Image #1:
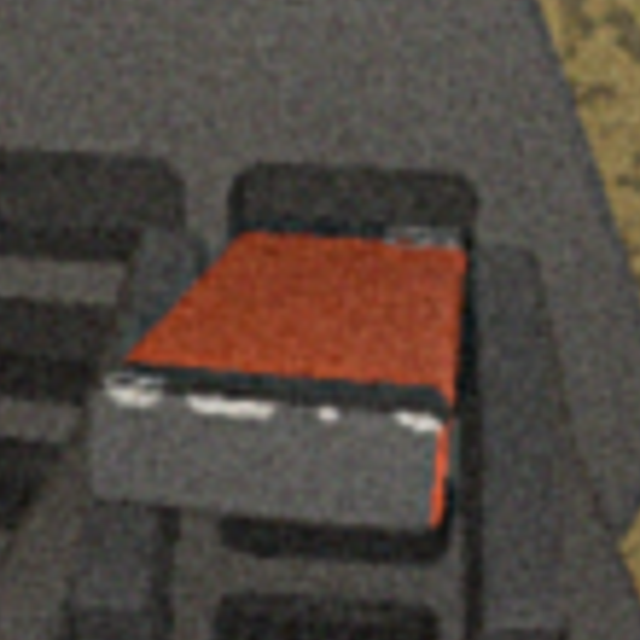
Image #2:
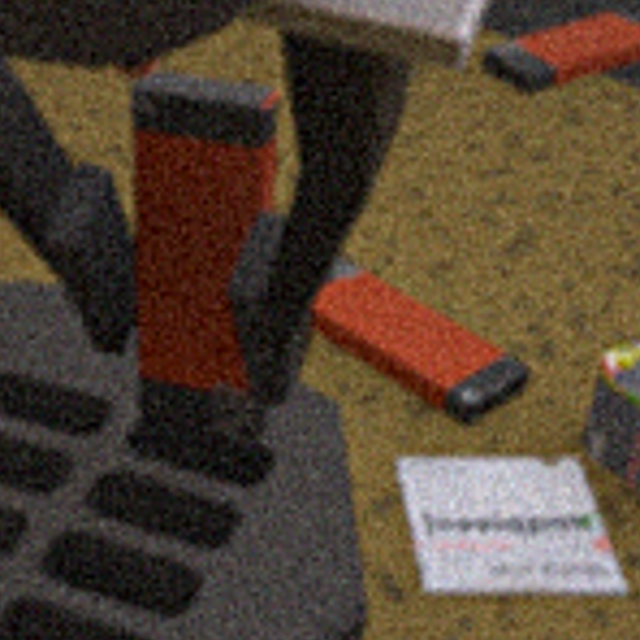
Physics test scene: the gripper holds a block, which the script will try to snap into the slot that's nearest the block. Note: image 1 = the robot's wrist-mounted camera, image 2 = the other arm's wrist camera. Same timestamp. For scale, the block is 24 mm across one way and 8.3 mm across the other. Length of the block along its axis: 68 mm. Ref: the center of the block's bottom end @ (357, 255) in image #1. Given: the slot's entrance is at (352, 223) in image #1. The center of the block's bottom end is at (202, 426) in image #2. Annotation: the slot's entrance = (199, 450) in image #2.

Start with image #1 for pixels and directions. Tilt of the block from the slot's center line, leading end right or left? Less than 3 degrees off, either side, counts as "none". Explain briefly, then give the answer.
Leading end at (357, 255)
50 mm back along its center line: (297, 386)
If it were straight, that would be at (336, 412)
The difference has a component of 39.8 px left
At about 12.91 px/mm, that's 39.8 / 12.91 = 3.1 mm
Its back end leans asin(3.1 / 50) = 4° that way, so its leading end points right
=> right
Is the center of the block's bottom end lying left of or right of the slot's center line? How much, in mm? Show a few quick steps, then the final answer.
Leading end at (357, 255), slot at (352, 223)
Gap along the axis ≈ 7.7 mm
Pushed straight in, it lands at (359, 239)
Its miss has a component of 7.8 px right
Scale that way ≈ 8.57 px/mm
Offset = 7.8 / 8.57 = 0.9 mm
=> right, 0.9 mm
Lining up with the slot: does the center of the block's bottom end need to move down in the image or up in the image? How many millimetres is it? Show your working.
Leading end at (357, 255), slot at (352, 223)
Gap along the axis ≈ 7.7 mm
Pushed straight in, it lands at (359, 239)
Its miss has a component of 16.2 px down in the image
Scale that way ≈ 8.31 px/mm
Offset = 16.2 / 8.31 = 1.9 mm
=> up, 1.9 mm
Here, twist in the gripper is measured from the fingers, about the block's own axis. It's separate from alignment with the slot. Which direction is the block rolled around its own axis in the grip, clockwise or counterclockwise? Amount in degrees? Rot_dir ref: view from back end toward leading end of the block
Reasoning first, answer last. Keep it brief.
Across its leading end, its midline runs from (257, 249) to (459, 261)
Square in the fingers, that would run from (257, 249) to (459, 261)
So it's rolled about 0°
=> 0 degrees
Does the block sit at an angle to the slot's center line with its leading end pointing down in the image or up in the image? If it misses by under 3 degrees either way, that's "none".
none
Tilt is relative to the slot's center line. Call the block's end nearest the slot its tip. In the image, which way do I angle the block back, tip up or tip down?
Tip up
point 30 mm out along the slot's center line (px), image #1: (341, 293)
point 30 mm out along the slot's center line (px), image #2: (207, 323)
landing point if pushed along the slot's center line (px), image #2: (200, 457)
